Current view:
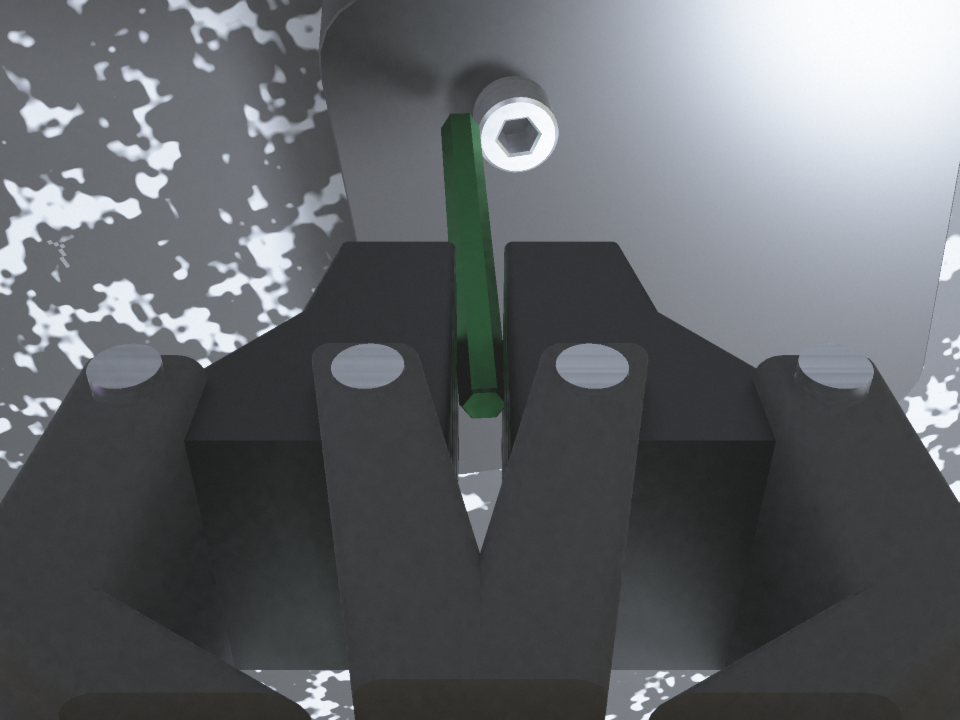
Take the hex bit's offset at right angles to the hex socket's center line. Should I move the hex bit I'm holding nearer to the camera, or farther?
I should move it farther.

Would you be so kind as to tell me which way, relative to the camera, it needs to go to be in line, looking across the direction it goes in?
Away from the camera

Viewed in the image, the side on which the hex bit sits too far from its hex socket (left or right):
Left

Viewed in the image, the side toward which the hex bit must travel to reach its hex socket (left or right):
Right

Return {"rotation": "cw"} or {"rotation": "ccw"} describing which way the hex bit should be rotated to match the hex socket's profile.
{"rotation": "ccw"}

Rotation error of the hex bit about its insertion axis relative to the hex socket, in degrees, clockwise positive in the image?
+6

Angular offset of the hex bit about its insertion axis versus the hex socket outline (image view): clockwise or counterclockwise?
clockwise

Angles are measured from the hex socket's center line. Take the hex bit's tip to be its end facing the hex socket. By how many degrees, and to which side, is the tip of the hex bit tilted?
3° to the right

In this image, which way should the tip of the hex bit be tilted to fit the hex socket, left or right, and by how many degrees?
Left, 3 degrees

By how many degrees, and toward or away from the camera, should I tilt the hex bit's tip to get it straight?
8 degrees, away from the camera.

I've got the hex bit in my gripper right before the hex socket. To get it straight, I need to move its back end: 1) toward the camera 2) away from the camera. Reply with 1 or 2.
1
